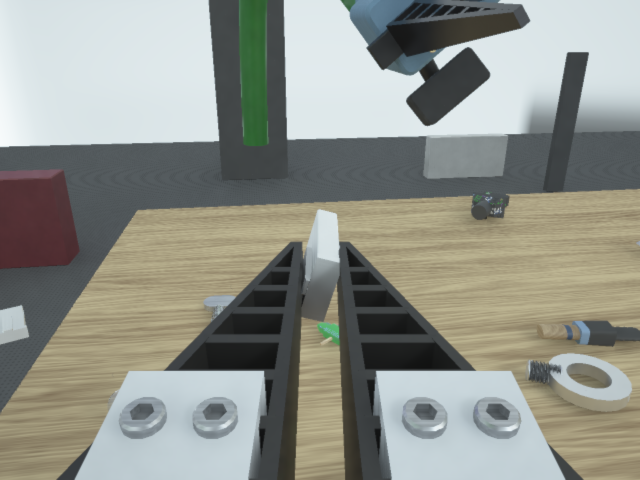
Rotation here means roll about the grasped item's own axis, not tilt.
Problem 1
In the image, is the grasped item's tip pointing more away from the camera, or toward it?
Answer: Away
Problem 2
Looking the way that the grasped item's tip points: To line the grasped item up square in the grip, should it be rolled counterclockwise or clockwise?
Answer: Counterclockwise
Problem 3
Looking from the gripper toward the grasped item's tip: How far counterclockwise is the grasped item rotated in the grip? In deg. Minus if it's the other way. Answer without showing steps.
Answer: -15
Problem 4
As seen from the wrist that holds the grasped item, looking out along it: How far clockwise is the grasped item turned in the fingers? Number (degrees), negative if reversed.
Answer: 15
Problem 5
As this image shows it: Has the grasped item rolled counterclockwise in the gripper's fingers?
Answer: No
